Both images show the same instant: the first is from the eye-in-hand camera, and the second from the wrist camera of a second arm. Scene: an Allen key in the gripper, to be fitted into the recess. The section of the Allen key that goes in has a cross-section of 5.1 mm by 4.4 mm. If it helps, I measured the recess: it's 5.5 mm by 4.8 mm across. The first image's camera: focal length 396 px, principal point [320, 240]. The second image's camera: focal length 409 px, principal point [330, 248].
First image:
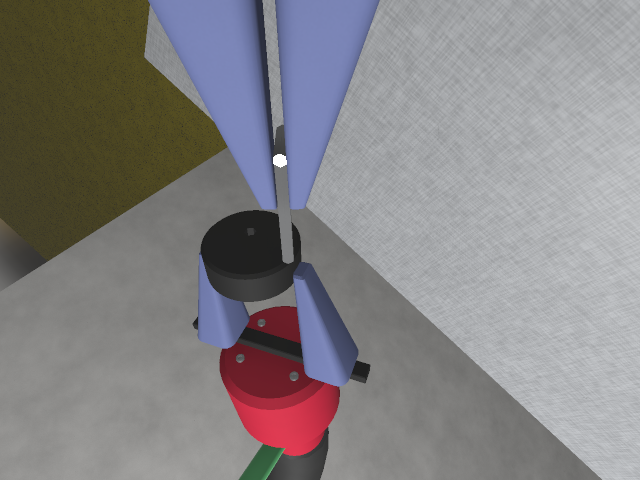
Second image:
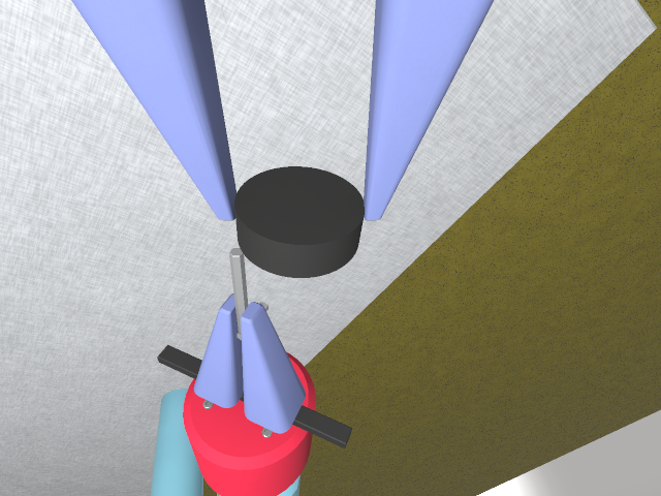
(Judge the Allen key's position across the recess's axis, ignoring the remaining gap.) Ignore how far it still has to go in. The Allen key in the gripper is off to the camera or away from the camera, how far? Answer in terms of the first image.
To the camera, 23 mm.

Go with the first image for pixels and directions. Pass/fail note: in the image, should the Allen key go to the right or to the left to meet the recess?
To the left

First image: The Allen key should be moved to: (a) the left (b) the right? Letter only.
a

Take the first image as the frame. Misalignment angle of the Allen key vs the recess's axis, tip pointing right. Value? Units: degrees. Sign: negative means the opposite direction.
0

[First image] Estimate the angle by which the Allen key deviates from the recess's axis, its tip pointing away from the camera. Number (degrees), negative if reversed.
0

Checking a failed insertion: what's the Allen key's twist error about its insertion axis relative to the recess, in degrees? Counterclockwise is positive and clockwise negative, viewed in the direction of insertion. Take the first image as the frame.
23°

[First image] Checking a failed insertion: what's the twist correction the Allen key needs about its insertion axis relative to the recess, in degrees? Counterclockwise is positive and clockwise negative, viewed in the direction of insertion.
-23°
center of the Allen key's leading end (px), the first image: [288, 259]
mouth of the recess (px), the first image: [250, 231]
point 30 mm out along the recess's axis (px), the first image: [241, 175]
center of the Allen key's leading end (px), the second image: [236, 251]
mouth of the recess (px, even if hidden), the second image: [307, 229]
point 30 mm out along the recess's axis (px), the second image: [303, 283]
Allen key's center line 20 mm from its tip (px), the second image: [240, 289]
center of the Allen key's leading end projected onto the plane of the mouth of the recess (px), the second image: [235, 246]
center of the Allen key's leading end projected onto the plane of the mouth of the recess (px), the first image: [288, 264]
